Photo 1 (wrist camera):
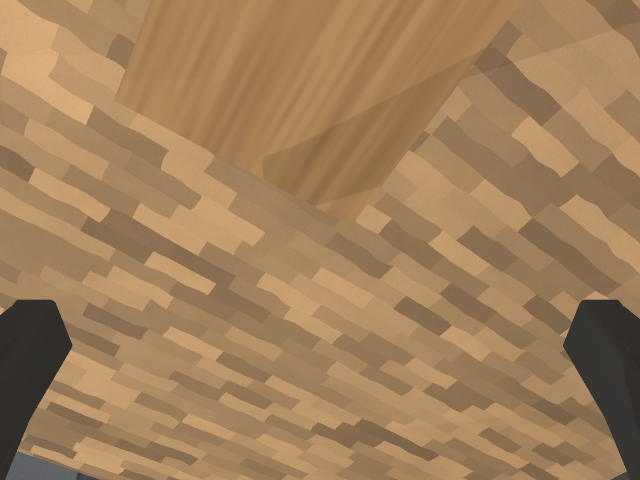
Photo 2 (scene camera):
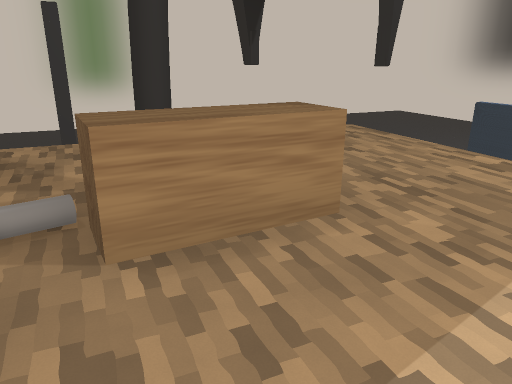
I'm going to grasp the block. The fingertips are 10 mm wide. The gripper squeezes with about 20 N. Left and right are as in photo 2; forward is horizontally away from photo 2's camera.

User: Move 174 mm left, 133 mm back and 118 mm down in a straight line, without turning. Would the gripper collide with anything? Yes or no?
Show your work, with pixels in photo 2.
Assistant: Path of the gripper's tip: (311, 65) to (20, 288)
Height above the table: 103 mm to -15 mm
After 58 mm, a finger hits the block at (322, 110).
Answer: Yes
